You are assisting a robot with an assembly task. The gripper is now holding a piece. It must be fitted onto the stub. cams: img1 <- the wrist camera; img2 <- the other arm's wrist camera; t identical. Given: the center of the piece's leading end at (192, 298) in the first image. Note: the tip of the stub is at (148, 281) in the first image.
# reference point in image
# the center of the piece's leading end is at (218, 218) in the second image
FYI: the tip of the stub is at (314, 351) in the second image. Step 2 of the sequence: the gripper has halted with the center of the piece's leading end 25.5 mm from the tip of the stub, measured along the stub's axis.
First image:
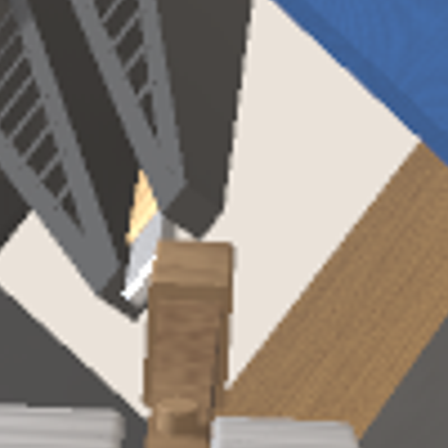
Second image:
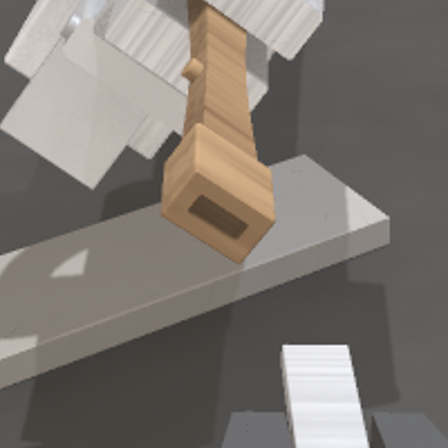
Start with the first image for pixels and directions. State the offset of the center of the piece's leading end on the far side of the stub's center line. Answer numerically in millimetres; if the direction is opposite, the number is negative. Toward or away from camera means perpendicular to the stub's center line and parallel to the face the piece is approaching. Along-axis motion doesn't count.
-6.5

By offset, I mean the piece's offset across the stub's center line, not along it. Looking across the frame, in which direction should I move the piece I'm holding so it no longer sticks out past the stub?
To the left.

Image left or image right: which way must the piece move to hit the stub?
Image left

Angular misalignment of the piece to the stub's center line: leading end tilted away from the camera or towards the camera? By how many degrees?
Towards, 1 degree

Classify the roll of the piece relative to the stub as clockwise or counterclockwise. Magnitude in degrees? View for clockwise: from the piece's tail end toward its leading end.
Counterclockwise, 34 degrees

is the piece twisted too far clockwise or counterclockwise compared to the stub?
counterclockwise
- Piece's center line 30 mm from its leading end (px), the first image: (178, 433)
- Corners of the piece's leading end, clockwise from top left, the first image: (156, 237), (235, 242), (227, 358), (149, 353)
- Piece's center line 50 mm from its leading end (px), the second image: (217, 51)
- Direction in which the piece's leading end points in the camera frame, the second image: [0.00, 0.46, -0.89]
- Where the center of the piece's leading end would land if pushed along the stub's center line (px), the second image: (226, 351)
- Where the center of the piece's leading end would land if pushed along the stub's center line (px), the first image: (196, 221)

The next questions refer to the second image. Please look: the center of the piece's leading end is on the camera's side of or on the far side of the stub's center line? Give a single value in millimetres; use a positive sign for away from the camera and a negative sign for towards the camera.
-1.1

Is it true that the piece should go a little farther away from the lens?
Yes
